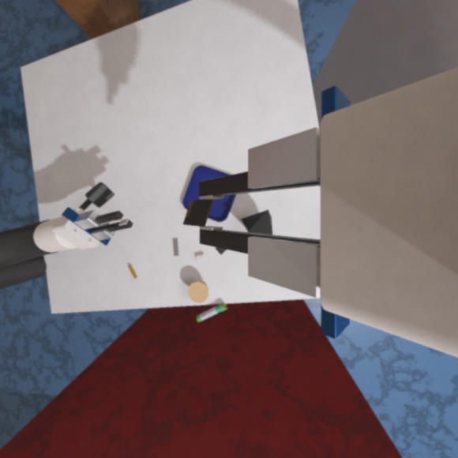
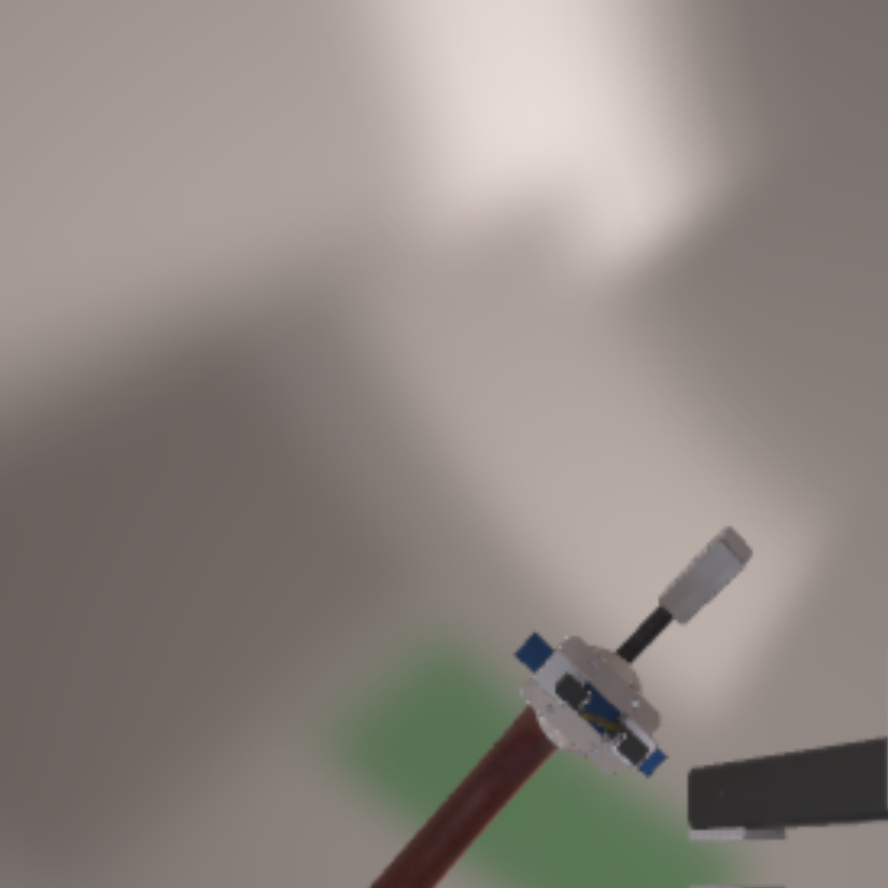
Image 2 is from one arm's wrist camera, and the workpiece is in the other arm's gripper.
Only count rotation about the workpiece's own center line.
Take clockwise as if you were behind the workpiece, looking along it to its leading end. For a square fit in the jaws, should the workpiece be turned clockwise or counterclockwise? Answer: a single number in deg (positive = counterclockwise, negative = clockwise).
21
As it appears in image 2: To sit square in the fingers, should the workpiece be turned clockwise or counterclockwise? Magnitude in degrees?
clockwise, 21 degrees
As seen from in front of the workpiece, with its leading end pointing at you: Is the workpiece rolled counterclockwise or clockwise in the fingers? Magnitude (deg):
counterclockwise, 21 degrees
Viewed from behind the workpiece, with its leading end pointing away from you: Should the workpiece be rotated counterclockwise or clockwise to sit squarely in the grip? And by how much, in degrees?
counterclockwise, 21 degrees
